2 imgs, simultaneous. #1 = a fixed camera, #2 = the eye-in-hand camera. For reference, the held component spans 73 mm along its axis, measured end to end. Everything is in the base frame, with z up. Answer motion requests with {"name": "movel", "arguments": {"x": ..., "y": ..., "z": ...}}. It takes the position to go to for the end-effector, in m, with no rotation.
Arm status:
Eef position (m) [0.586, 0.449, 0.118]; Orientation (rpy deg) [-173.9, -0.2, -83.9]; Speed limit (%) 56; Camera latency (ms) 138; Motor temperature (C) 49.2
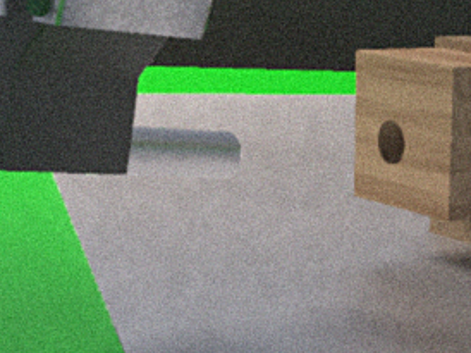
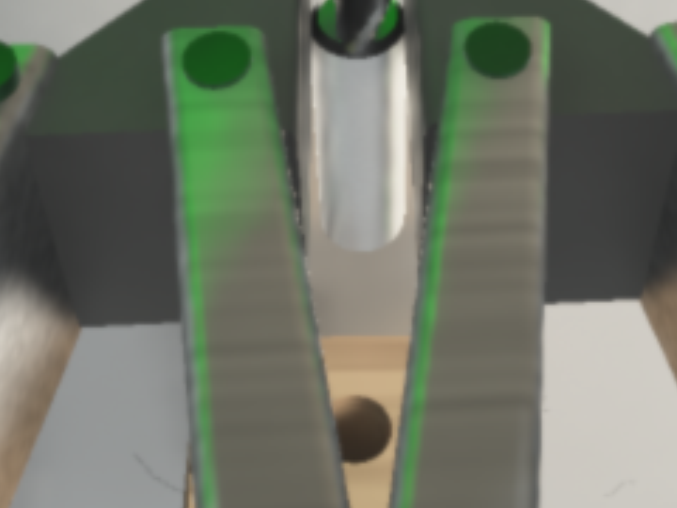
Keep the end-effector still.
{"name": "movel", "arguments": {"x": 0.586, "y": 0.449, "z": 0.118}}
